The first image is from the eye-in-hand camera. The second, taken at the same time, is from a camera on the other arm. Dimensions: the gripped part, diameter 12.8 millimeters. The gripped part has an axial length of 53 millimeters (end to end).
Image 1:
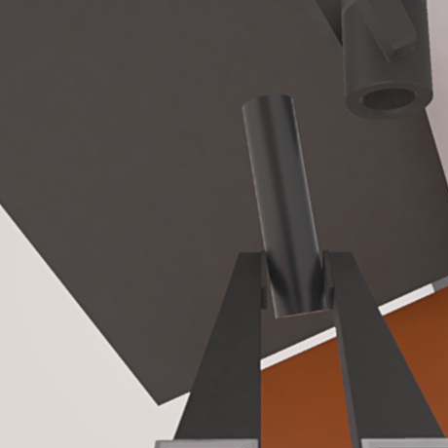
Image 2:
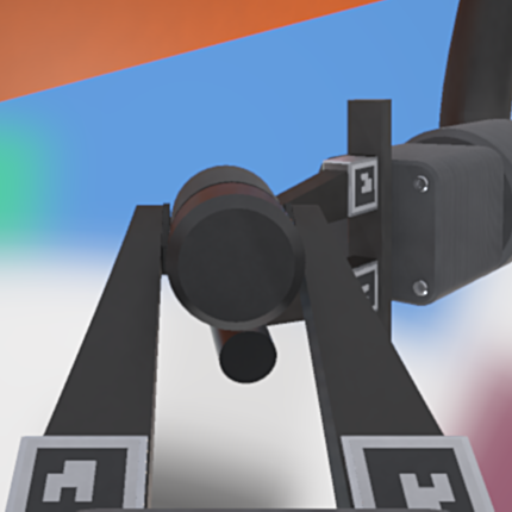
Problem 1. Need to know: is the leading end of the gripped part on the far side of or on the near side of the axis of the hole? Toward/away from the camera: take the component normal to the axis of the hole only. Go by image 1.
Near side
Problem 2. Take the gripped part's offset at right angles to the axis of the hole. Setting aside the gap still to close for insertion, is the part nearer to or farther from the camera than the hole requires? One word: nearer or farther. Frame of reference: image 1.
nearer
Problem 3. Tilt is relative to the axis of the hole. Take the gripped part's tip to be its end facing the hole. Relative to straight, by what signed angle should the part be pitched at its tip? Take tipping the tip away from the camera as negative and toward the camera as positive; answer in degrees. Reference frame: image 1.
-6°
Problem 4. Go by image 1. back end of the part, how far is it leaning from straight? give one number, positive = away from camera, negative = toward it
+6°
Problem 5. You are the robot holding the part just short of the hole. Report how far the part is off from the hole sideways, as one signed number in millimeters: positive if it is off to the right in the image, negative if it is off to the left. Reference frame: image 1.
-31 mm
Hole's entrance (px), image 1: x=388, y=102
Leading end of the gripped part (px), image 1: x=267, y=104
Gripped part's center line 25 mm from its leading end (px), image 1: x=283, y=201
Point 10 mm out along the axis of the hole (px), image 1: x=390, y=138
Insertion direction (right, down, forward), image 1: [0.00, -0.97, 0.23]
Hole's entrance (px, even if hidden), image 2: x=225, y=218
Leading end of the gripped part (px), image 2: x=248, y=357
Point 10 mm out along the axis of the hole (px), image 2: x=223, y=209
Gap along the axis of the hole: 2 mm
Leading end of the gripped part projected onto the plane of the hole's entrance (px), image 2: x=248, y=361
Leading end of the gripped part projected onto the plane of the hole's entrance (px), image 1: x=267, y=95
